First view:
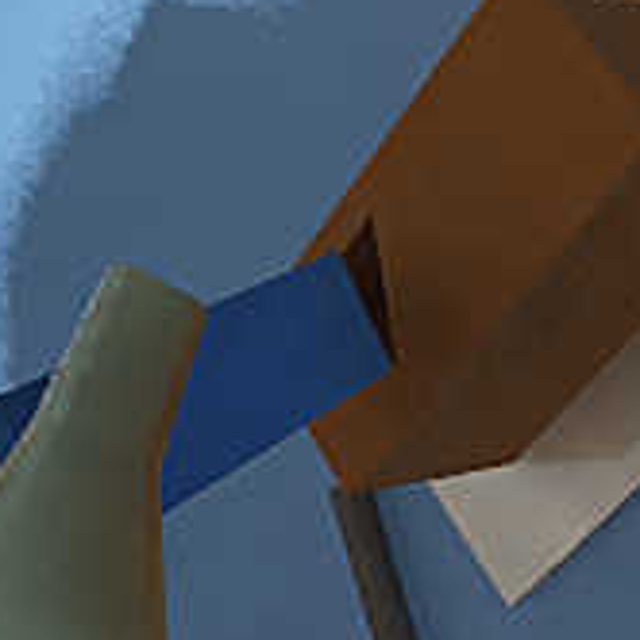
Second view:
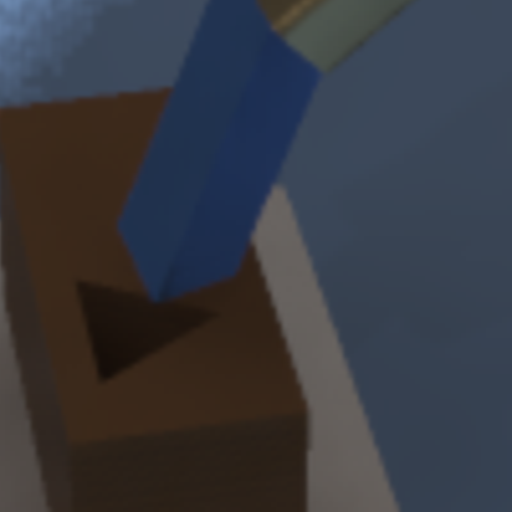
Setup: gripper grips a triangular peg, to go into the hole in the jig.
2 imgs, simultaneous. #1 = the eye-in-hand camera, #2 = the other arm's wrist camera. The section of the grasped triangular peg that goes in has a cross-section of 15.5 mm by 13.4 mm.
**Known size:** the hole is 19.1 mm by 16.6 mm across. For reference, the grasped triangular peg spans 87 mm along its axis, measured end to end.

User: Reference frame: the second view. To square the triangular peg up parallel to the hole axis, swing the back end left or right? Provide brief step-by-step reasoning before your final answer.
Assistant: Leading end at (169, 267)
30 mm back along its center line: (255, 60)
If it were straight, that would be at (168, 66)
The difference has a component of 88.4 px right
At about 8.72 px/mm, that's 88.4 / 8.72 = 10.1 mm
Its back end leans asin(10.1 / 30) = 20° that way, so its leading end points left
Answer: left
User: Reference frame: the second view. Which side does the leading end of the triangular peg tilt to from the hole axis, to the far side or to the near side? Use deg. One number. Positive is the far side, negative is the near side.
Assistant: -8
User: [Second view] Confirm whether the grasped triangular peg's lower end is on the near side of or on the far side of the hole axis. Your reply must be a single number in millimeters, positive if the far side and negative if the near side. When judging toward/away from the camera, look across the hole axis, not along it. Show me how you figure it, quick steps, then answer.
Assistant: The second view: leading end at (169, 267), hole at (132, 324)
The first view: leading end at (335, 321), hole at (354, 297)
Let g be the gap along the axis, d the offset away from the second view's camera, and s the offset to the right in the second view
s ≈ 4.5 mm
In the second view it looks 6.7 mm out along the axis: 0.75 g + 0.67 d - 0.01 s = 6.7
In the first view it looks 2.3 mm out along the axis: 0.73 g - 0.6 d - 0.34 s = 2.3
Solving: g = 7.0 mm, d = 2.2 mm
Answer: 2.2
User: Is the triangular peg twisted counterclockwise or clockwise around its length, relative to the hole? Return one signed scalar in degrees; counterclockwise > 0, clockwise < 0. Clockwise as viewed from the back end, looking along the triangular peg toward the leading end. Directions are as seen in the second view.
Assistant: 6
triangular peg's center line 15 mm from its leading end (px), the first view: (268, 357)
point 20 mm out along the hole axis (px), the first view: (226, 301)
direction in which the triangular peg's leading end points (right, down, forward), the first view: [0.40, -0.08, 0.91]
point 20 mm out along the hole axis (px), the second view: (130, 195)
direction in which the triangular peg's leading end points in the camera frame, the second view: [-0.34, 0.85, 0.41]
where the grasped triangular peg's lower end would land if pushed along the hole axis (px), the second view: (169, 312)
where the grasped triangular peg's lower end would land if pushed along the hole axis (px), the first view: (378, 319)
